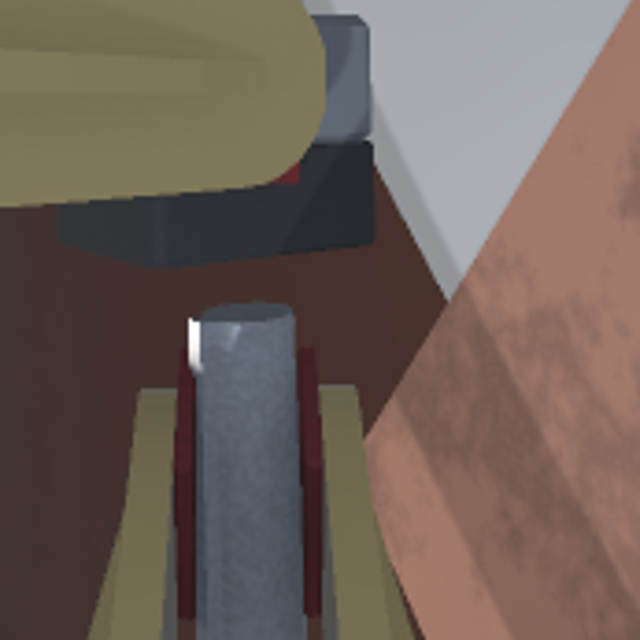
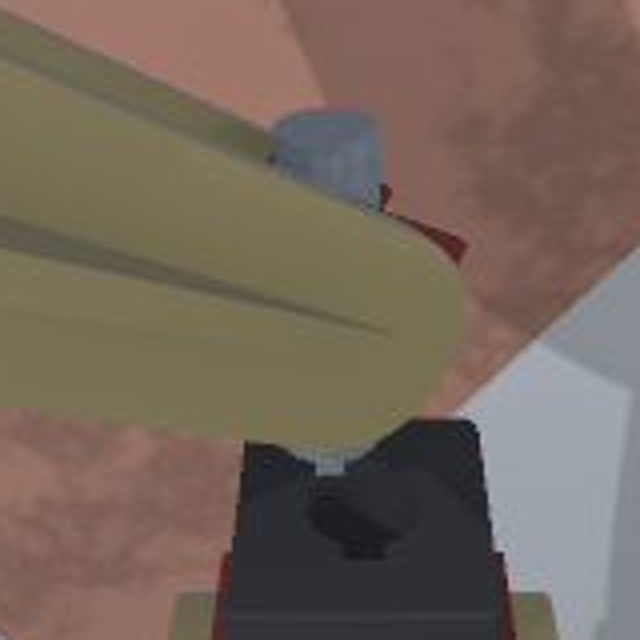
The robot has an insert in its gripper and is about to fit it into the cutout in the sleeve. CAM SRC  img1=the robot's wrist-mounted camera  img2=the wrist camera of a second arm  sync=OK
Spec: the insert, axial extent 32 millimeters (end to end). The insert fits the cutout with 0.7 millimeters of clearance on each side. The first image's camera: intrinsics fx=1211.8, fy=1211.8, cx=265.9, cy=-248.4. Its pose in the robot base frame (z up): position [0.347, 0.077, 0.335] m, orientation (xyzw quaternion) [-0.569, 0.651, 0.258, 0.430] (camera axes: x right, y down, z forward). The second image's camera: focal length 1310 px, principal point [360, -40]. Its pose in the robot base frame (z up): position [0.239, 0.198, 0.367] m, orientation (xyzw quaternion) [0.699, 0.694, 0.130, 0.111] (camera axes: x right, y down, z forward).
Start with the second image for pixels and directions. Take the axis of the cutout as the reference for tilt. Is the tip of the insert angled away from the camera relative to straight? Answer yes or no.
no
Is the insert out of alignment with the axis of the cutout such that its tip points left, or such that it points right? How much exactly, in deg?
Left, 0.1 deg
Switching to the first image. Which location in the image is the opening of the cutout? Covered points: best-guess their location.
[213, 243]
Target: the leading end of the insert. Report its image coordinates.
[247, 312]
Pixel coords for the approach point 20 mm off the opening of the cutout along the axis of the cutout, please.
[214, 447]
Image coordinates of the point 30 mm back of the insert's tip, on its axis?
[258, 633]
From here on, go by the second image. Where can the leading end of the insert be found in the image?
[329, 431]
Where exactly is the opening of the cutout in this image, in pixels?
[362, 505]
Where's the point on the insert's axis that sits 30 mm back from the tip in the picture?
[326, 143]
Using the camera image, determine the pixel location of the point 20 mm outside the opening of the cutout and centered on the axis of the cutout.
[362, 324]
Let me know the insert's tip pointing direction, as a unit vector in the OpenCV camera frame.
[0.00, 0.96, 0.27]
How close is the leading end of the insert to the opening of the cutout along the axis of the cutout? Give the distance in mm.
6.7 mm
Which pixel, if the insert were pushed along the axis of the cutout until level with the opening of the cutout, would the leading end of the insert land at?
[330, 489]
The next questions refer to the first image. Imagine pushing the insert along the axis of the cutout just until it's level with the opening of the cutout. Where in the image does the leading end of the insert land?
[246, 244]
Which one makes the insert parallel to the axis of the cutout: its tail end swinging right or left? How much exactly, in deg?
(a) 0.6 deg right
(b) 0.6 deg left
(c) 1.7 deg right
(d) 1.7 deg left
d
